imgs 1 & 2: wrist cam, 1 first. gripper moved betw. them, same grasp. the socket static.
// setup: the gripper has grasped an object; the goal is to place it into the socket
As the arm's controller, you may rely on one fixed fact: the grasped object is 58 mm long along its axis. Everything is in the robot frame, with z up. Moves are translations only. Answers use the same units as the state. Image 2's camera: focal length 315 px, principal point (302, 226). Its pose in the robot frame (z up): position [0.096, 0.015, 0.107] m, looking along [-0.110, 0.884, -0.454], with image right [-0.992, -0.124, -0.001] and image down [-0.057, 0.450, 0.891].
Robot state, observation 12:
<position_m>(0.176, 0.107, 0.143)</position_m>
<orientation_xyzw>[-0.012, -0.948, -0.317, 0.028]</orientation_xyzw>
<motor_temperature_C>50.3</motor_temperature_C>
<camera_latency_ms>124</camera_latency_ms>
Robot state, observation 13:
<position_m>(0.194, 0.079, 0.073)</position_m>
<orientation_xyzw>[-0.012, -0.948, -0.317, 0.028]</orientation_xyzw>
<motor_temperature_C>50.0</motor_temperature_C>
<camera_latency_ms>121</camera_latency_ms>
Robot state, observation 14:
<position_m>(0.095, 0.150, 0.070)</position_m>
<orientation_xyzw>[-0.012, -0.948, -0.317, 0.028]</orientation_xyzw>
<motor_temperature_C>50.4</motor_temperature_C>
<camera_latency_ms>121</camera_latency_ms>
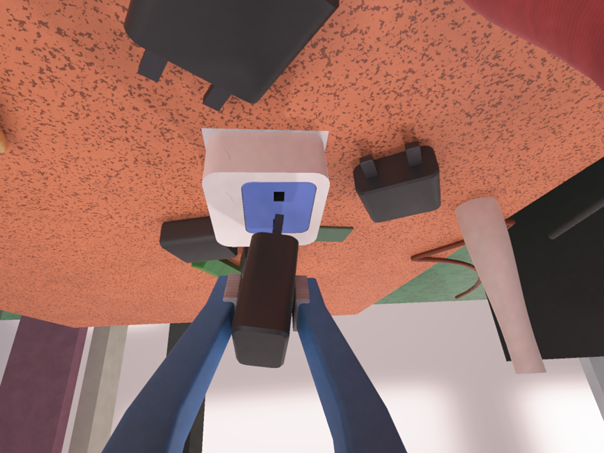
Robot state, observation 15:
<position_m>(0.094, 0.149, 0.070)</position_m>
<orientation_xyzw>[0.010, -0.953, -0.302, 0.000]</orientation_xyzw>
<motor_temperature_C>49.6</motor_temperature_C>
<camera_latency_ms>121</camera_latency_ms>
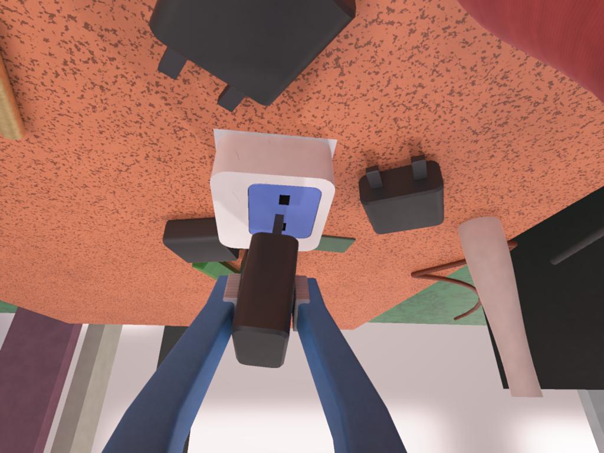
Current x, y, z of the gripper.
(0.094, 0.149, 0.070)
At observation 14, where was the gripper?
(0.095, 0.150, 0.070)
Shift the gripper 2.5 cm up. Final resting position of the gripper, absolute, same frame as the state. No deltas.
(0.094, 0.149, 0.095)
